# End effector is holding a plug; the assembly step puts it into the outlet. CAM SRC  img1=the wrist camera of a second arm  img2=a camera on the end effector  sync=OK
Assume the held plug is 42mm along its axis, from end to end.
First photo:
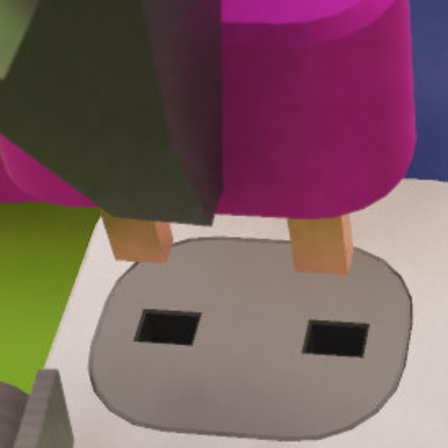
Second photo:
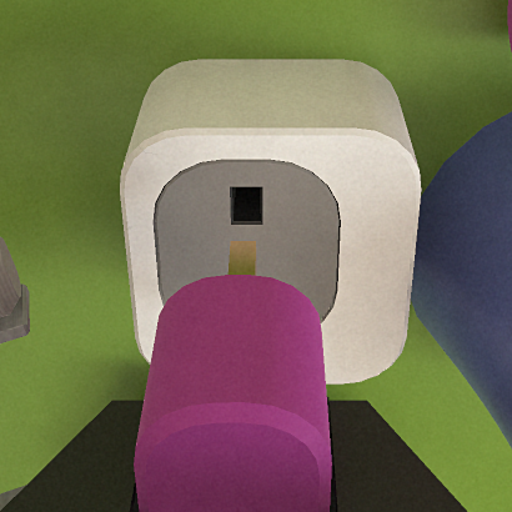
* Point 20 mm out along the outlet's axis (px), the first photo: [226, 221]
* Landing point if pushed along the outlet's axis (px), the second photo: [247, 256]
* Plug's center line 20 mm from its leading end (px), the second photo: [240, 405]

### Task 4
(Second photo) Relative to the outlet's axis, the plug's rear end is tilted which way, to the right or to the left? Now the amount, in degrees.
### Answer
0°

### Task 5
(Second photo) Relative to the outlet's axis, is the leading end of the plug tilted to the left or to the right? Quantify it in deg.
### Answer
0°
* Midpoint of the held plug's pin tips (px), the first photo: [234, 258]
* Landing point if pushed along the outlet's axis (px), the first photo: [250, 332]
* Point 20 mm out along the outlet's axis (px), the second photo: [243, 336]
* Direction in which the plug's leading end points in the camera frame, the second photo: [0.00, -0.47, 0.88]
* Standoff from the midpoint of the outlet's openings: 14 mm
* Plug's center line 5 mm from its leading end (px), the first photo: [227, 228]
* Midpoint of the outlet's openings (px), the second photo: [247, 256]
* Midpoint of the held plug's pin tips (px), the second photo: [244, 309]
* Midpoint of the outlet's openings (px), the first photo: [250, 332]

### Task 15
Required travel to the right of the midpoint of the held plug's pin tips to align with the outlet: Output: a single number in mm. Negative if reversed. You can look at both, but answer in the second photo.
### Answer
0
